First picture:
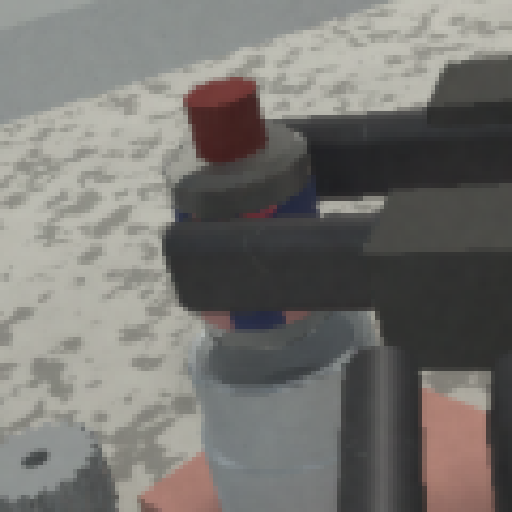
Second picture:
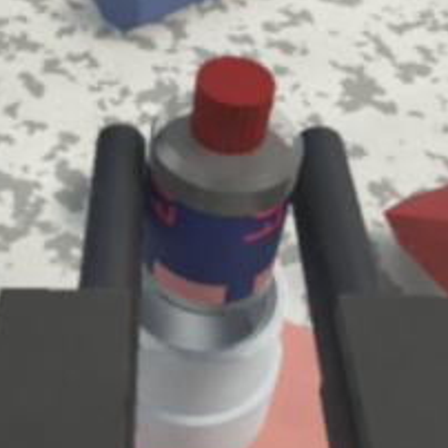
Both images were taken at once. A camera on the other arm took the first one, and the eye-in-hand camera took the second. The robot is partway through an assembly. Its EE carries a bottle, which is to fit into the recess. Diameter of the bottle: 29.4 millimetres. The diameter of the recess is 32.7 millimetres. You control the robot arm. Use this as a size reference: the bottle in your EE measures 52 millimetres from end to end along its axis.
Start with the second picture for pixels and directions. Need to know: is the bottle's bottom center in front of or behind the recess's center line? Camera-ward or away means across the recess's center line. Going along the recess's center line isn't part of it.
Behind

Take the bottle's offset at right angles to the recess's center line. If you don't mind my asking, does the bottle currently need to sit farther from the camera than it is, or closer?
closer

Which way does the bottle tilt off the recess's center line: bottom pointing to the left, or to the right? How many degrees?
0°

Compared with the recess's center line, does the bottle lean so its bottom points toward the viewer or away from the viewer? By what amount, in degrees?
2° away

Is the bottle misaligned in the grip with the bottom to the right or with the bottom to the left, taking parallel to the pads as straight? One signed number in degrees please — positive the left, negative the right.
4

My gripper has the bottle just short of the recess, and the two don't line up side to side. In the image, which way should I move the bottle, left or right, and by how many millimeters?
Left, 1.3 mm
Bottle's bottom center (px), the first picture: [270, 317]
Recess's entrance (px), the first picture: [278, 337]
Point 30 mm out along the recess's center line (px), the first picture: [247, 215]
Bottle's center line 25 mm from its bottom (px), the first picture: [247, 215]
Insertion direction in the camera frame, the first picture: [0.19, 0.86, 0.47]
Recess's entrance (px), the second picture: [196, 281]
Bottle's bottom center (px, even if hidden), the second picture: [204, 264]
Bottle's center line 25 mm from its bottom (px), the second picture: [218, 185]
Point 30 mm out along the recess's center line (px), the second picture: [212, 184]
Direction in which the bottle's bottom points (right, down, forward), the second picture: [-0.05, 0.78, 0.62]
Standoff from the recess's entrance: 4.3 mm
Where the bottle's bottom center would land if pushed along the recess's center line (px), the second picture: [202, 277]
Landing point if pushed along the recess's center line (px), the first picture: [274, 333]

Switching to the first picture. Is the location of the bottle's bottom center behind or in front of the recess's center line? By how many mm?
2.0 mm behind

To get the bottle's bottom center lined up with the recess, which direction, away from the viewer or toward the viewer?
Toward

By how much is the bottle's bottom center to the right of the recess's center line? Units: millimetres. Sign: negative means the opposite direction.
-0.7

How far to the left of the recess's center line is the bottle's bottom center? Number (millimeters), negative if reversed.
0.7
